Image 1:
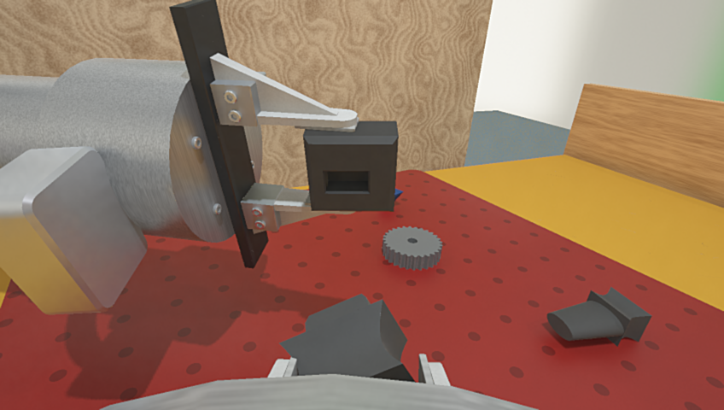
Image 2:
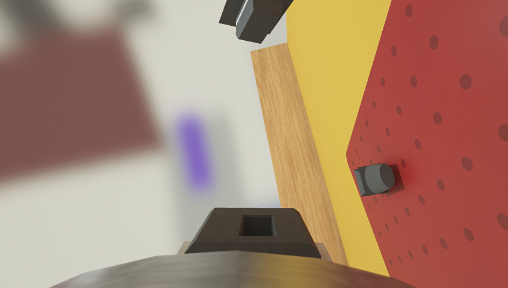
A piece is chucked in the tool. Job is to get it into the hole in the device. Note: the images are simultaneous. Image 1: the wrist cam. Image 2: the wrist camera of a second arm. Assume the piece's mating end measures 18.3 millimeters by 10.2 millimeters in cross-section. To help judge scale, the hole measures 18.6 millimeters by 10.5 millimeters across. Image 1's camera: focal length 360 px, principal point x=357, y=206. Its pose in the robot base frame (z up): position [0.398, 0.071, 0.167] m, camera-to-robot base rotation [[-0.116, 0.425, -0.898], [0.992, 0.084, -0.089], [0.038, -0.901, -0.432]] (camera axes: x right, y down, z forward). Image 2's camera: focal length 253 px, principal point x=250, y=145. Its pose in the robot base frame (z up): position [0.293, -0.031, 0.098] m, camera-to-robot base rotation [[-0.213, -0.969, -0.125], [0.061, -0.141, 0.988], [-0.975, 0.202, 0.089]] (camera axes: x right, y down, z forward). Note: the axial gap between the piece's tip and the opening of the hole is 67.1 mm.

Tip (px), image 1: x=341, y=313
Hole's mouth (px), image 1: x=346, y=182
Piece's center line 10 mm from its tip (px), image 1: x=347, y=344
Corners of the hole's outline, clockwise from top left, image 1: x=324, y=172, x=368, y=172, x=368, y=192, x=326, y=192
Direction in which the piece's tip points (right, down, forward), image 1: [-0.19, -0.59, 0.78]
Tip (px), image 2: x=257, y=28
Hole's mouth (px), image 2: x=257, y=224
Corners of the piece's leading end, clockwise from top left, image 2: x=253, y=10, x=279, y=17, x=260, y=43, x=238, y=39
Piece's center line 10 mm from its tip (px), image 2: x=257, y=2
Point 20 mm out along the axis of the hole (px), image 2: x=257, y=166
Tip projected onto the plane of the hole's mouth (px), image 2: x=257, y=222
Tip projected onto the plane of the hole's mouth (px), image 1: x=351, y=182

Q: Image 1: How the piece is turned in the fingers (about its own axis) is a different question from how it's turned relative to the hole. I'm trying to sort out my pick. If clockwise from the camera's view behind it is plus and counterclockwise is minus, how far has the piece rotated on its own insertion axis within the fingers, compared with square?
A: -22°

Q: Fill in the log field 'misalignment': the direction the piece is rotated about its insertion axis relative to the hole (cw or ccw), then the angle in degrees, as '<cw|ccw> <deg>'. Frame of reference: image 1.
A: ccw 22

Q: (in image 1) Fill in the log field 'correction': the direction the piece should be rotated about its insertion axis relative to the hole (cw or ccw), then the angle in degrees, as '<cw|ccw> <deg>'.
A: cw 22

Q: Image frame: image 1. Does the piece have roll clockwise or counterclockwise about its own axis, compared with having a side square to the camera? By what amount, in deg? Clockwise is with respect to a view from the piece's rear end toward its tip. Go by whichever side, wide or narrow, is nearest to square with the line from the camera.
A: Counterclockwise, 17°

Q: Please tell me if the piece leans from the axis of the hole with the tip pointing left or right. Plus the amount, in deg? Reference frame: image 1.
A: Left, 13°

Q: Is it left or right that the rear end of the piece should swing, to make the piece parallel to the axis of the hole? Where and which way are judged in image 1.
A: Left
